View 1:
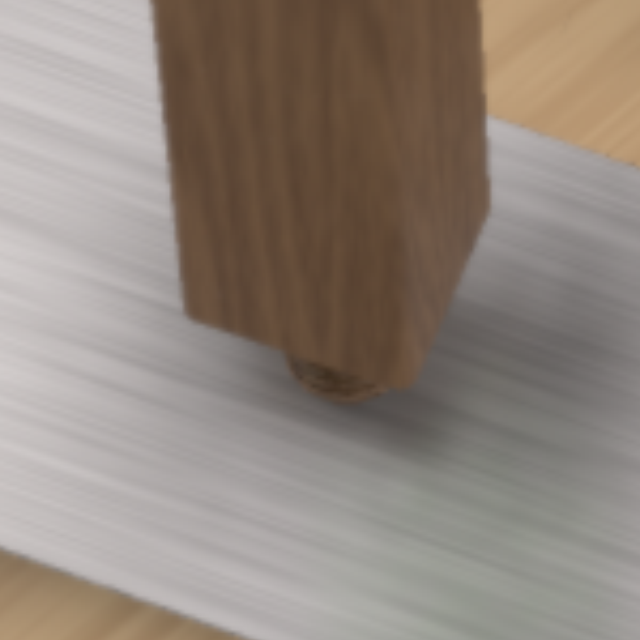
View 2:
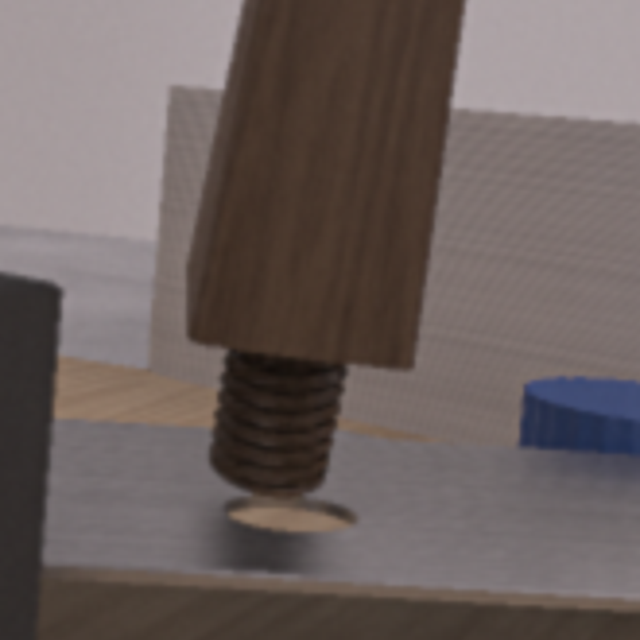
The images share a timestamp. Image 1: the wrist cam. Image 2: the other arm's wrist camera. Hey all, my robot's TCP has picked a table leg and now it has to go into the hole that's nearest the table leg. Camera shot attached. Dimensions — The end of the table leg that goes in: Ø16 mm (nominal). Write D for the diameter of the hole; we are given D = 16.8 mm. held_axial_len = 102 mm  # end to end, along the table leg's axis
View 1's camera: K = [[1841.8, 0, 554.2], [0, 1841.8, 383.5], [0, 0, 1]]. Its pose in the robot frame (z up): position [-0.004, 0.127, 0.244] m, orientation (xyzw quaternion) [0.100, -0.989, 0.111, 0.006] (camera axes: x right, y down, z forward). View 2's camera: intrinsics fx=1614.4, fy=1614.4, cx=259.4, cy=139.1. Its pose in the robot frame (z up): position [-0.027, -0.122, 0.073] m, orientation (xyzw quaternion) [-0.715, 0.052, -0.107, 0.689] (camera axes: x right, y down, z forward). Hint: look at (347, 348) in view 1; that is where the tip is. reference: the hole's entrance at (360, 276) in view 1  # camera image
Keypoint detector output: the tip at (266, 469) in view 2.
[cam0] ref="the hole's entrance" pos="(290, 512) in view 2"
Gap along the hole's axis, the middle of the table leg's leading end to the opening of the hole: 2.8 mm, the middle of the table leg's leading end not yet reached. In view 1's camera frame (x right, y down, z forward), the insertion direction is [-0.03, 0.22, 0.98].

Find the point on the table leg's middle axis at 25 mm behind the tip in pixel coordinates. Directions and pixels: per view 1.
(339, 239)
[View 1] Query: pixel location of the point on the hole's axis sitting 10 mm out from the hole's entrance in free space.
(354, 253)
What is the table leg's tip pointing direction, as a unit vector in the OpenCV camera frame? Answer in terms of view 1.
[-0.06, 0.46, 0.88]
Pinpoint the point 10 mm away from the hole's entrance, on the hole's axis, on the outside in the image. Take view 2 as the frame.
(297, 431)
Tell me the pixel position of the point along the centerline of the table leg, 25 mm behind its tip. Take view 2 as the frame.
(298, 289)
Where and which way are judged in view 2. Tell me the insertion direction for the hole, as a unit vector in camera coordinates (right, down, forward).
[-0.08, 1.00, 0.03]
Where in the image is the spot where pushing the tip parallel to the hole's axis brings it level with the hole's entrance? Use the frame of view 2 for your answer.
(265, 491)
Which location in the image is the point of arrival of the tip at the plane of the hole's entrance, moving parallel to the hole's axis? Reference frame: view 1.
(349, 354)
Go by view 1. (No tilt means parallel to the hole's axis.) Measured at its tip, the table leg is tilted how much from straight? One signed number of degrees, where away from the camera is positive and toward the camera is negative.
-14°
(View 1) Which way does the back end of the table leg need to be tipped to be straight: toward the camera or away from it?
The back end needs to be tipped toward the camera.
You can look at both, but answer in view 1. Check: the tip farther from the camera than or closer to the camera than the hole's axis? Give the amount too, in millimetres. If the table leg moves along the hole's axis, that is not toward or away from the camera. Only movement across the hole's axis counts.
9.3 mm closer
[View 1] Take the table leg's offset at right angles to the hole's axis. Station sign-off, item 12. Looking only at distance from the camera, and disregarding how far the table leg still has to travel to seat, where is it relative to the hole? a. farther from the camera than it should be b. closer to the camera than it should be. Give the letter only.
b
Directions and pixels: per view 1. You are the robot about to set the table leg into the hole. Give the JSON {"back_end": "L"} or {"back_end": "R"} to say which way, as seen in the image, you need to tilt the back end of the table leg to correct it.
{"back_end": "L"}
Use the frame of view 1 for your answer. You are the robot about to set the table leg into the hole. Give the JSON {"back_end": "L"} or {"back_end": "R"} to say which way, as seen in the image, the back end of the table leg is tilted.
{"back_end": "R"}
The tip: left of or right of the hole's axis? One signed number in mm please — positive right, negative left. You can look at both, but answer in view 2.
-3.4
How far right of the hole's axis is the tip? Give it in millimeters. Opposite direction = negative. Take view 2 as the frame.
-3.4
